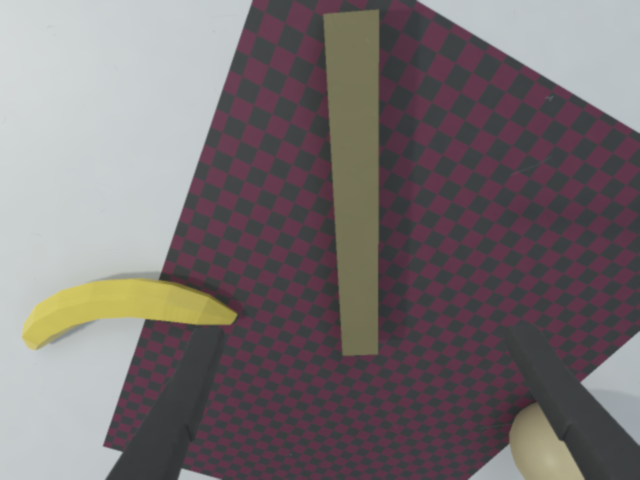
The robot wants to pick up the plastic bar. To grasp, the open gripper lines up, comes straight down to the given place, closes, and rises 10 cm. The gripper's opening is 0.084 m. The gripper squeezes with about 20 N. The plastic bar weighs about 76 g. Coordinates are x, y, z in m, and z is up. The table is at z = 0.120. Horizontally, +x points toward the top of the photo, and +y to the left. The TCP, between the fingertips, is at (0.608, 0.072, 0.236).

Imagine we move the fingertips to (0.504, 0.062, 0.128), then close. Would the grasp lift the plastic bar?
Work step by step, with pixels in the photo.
Open fingertips: (293, 341) and (417, 340)
Their height above the table: 0.008 m
Way in: clear.
The fingers overlap it by 0.011 m from their tips.
Width at the pads: 0.022 m
Once gripped, the pads press on it head-on.
Weight: about 76 g
Center of mass: (355, 214), 0.096 m horizontally from the middle of where it's gripped
The pads can hold that.
Answer: Yes
